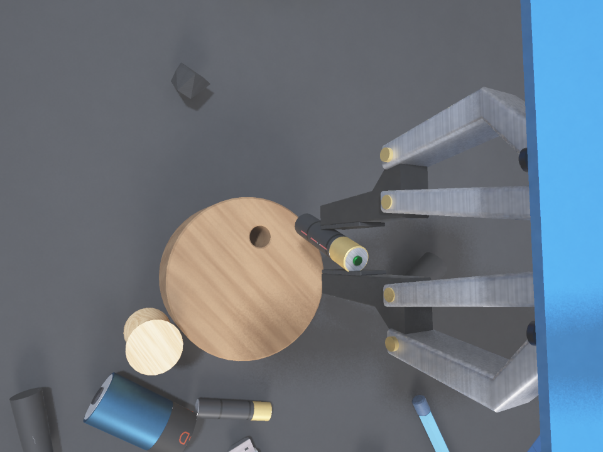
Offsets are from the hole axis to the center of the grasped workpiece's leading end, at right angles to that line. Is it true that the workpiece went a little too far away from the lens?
Yes

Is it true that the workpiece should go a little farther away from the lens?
No

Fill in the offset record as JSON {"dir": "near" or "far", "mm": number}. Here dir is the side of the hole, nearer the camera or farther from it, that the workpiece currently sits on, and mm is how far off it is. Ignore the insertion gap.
{"dir": "far", "mm": 6.2}

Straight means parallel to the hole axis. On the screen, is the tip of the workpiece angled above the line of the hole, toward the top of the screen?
Yes

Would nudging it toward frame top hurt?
Yes

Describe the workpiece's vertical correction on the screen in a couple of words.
Move it down
